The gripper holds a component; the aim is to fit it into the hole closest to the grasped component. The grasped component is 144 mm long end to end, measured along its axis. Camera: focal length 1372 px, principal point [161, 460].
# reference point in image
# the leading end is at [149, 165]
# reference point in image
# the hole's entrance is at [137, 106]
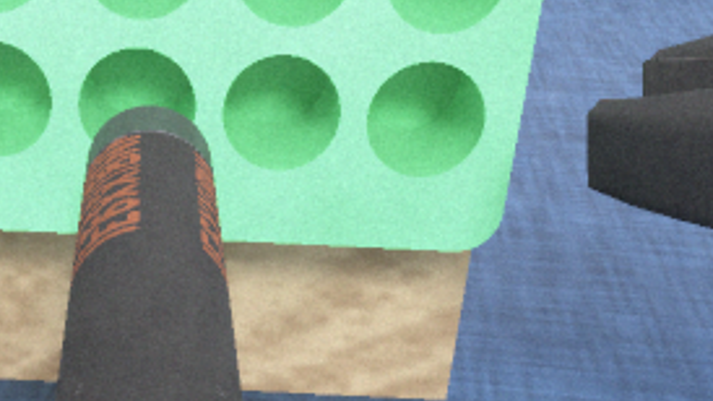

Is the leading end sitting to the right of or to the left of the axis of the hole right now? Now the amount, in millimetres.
3.0 mm right
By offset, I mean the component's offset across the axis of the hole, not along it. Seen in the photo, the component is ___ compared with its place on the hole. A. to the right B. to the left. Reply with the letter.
A
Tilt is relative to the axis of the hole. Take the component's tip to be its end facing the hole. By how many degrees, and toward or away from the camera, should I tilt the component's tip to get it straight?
3 degrees, toward the camera.
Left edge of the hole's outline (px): [78, 99]
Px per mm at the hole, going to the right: 6.0
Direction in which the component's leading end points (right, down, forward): [-0.01, -0.49, 0.87]
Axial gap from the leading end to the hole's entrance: 28.0 mm
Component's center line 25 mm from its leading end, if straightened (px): [143, 230]
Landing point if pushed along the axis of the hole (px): [155, 107]
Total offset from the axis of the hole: 3.0 mm
